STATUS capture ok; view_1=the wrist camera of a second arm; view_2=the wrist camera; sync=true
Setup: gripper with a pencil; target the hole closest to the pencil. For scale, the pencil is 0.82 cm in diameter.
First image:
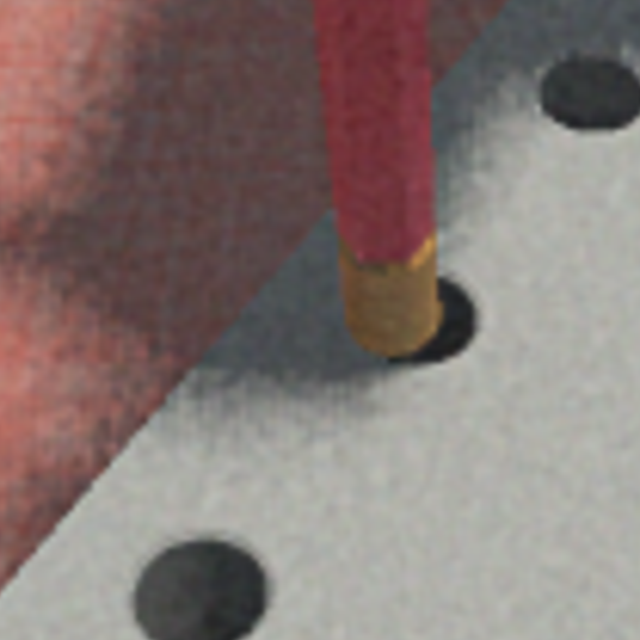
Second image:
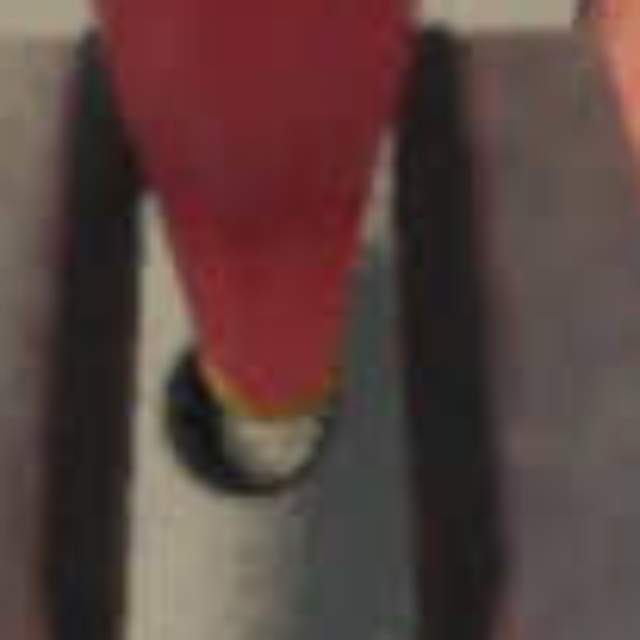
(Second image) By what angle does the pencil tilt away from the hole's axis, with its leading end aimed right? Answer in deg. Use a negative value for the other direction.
0
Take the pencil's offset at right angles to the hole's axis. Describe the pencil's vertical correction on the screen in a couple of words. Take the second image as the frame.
Move it down
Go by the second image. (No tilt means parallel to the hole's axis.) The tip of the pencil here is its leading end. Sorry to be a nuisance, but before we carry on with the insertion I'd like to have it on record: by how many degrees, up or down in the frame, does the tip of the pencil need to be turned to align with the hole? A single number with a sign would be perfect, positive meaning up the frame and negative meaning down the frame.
+4°
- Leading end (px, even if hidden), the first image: (392, 323)
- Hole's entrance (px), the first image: (417, 314)
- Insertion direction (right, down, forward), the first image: [-0.02, 0.63, 0.77]
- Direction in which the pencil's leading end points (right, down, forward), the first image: [0.00, 0.58, 0.81]
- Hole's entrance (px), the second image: (248, 408)
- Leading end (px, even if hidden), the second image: (270, 358)
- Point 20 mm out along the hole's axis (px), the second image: (244, 408)
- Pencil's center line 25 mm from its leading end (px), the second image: (270, 316)
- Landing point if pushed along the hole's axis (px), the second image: (270, 359)
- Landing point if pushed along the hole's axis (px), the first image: (393, 336)
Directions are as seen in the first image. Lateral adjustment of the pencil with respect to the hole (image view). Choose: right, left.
Right
